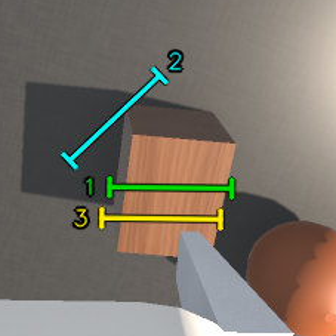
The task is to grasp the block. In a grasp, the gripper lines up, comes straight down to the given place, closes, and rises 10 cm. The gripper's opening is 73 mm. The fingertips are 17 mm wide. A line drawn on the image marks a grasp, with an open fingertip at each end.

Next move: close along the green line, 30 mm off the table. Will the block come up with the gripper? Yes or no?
Yes
